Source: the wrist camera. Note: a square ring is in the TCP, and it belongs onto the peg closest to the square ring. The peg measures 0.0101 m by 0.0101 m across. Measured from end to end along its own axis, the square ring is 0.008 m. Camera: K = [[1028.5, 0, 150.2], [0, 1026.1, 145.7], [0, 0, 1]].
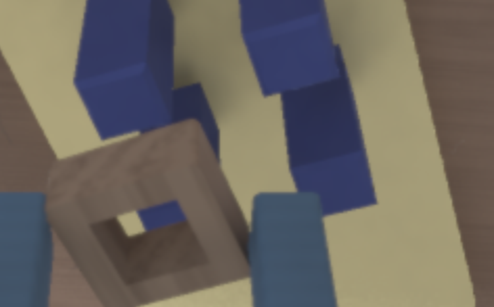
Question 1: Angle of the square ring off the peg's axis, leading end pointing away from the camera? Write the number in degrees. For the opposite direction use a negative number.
-1
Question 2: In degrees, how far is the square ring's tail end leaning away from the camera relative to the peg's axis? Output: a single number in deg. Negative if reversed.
+1
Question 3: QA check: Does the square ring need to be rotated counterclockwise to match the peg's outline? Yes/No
No
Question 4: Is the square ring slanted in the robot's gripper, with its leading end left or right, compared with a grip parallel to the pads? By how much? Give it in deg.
right, 1 degree
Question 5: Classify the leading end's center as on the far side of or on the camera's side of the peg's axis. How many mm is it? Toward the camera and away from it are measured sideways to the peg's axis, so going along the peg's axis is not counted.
far side, 2 mm
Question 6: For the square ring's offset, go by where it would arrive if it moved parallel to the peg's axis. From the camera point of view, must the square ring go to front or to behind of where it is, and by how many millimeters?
To front, 2 mm
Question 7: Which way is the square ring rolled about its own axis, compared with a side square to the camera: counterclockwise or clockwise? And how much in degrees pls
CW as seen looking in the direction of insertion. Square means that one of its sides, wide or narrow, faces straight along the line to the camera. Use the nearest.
counterclockwise, 24 degrees
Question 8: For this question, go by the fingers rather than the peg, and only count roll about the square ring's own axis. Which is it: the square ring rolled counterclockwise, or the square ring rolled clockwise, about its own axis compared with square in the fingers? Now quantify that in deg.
counterclockwise, 22 degrees
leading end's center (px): (151, 194)
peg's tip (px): (122, 106)
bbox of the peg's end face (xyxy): [81, 73, 163, 138]
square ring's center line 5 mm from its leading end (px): (150, 223)
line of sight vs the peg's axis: 36 degrees
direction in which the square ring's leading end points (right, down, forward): [0.02, -0.63, 0.77]
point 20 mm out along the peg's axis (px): (113, 208)
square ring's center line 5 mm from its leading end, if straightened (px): (150, 223)
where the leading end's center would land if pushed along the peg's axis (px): (155, 121)
